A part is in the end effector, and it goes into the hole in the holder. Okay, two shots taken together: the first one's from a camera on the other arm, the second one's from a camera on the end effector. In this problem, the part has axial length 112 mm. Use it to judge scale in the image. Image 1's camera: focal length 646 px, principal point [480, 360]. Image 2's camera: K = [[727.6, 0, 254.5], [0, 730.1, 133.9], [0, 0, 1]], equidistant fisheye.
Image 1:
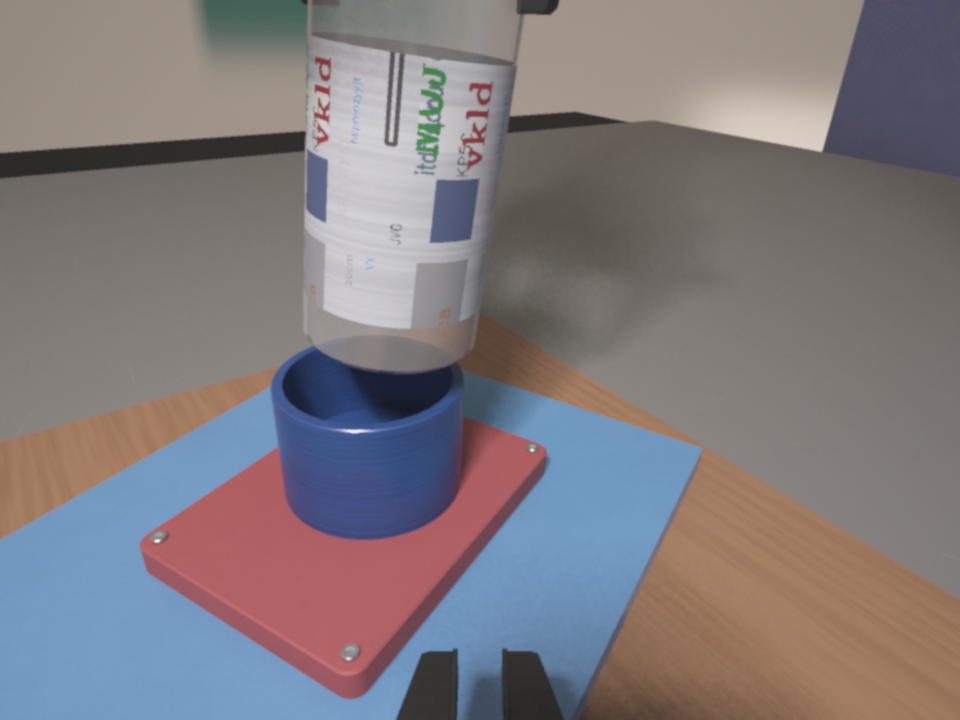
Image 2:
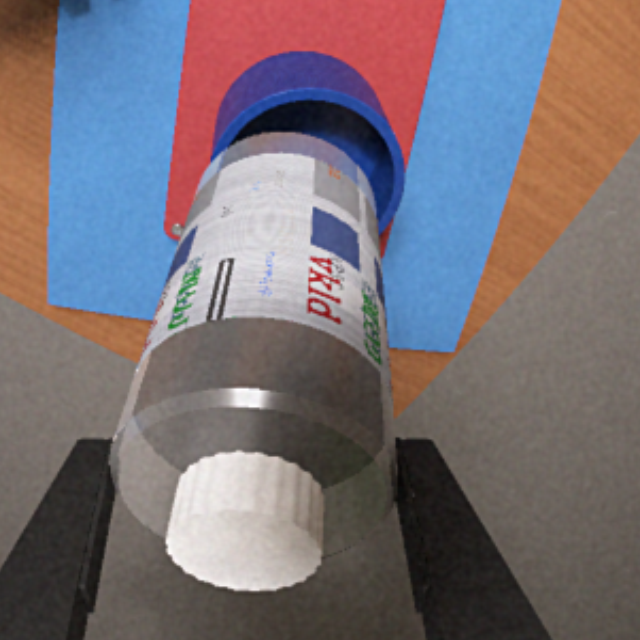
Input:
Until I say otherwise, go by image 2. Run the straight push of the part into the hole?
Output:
Not yet. Tilt the part's tail end 5.7° right, pivoting on its leading end. Move the part 7.6 mm right. Then push it straight in.
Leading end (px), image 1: [390, 334]
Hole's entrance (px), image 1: [369, 376]
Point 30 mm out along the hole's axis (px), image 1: [364, 289]
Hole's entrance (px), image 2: [307, 183]
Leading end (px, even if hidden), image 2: [285, 211]
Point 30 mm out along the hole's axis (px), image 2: [315, 232]
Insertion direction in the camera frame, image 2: [0.00, -0.37, 0.93]
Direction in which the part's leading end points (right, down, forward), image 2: [0.09, -0.42, 0.90]
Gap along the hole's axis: 16.1 mm
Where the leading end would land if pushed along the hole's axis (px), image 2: [283, 186]
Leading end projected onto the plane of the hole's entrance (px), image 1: [391, 380]

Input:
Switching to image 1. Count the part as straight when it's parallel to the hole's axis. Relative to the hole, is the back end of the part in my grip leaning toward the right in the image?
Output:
Yes
